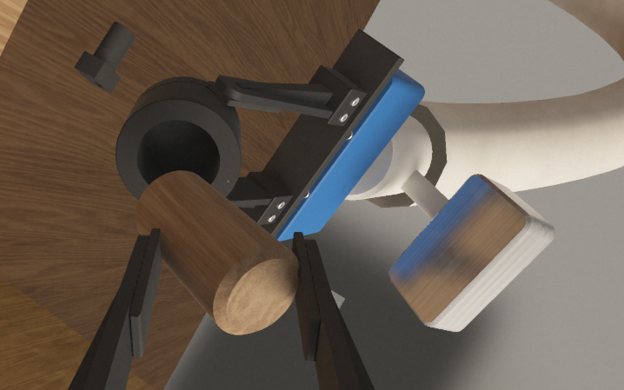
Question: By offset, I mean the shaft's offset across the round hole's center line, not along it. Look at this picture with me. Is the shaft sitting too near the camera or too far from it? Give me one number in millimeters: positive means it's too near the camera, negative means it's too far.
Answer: -4.6 mm

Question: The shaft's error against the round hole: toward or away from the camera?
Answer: Away

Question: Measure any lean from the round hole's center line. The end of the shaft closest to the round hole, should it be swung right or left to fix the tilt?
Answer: It should be swung right.
